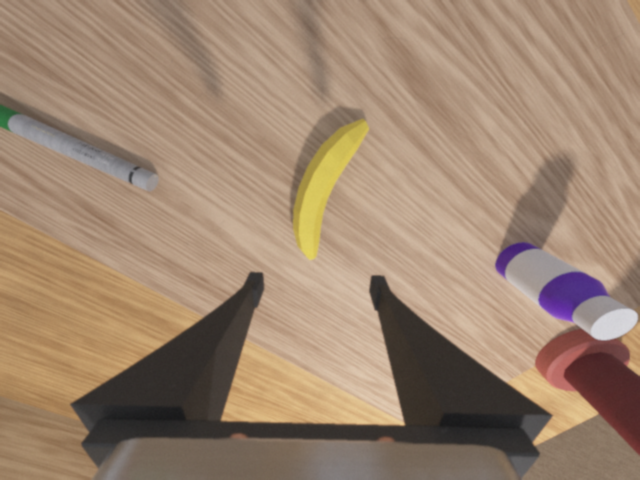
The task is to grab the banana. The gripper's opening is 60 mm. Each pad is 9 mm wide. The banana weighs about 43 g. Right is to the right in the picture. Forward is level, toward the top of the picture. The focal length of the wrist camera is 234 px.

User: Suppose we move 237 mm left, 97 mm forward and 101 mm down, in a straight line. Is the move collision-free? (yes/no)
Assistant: no

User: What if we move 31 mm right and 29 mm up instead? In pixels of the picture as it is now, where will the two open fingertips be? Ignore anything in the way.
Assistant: (317, 316) and (448, 320)

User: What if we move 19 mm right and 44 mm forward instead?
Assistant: (294, 206) and (416, 210)

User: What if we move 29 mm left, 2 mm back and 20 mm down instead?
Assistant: (226, 265) and (318, 268)

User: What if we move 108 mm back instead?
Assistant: (278, 398) and (357, 400)

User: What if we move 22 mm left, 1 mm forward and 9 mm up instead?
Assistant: (219, 288) and (332, 291)

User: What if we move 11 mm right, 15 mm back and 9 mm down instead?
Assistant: (287, 291) and (382, 293)

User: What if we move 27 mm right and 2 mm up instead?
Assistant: (312, 282) and (418, 285)

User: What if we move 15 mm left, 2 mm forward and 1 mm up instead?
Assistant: (236, 278) and (343, 281)
